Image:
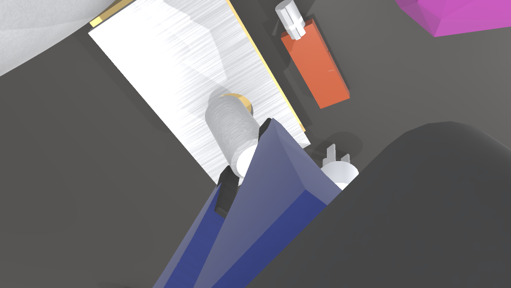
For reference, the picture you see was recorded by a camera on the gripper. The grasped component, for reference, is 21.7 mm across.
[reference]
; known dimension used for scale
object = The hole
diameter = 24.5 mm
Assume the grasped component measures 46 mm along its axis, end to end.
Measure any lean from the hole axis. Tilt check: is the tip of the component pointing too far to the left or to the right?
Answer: left
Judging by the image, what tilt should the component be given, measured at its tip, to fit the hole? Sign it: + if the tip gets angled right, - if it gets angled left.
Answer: 10°
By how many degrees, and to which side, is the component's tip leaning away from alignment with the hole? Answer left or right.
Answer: 10 degrees, left
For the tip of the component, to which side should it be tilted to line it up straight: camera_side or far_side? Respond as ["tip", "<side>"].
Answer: ["tip", "far_side"]
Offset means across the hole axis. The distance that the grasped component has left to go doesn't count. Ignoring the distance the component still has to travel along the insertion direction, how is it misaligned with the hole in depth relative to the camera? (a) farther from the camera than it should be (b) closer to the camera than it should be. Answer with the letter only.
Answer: b
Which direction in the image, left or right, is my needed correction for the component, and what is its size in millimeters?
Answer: Right, 3.5 mm
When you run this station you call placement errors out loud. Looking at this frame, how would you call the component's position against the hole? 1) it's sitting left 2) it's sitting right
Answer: 1
